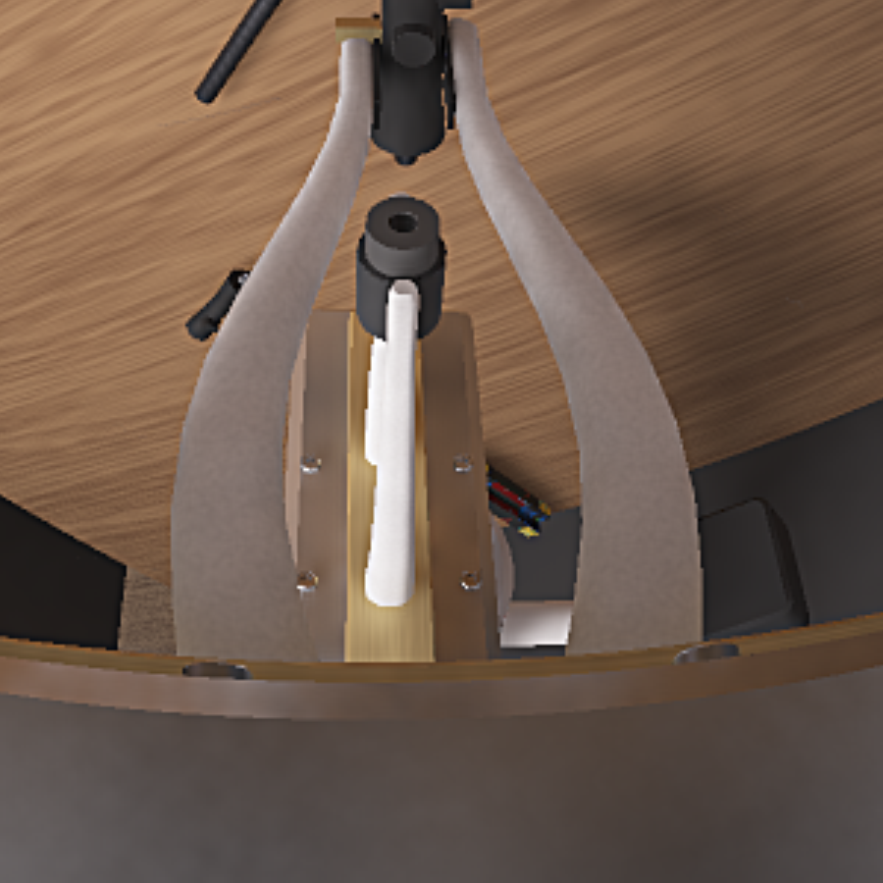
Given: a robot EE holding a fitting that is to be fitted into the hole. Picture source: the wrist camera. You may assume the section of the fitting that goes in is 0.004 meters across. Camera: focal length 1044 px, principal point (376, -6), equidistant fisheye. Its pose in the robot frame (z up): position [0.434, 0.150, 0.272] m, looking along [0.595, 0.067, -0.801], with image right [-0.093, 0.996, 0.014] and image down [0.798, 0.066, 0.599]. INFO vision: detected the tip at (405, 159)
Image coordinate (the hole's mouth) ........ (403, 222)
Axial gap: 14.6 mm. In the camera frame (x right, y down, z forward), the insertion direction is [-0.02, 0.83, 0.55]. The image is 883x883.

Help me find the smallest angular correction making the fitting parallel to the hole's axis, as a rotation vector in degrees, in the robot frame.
[0, 0, 0]
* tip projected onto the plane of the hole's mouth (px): (402, 221)
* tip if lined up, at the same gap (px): (406, 159)
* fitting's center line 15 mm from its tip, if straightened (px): (408, 86)

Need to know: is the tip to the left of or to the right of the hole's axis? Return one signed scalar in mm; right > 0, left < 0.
-0.1
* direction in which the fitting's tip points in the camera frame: [-0.02, 0.83, 0.55]
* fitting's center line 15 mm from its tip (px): (408, 86)
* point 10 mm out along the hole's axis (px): (405, 180)

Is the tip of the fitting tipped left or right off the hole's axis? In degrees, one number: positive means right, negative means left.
0.0

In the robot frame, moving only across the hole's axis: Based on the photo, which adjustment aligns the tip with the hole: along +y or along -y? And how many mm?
0.1 mm +y
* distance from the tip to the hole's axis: 0.1 mm
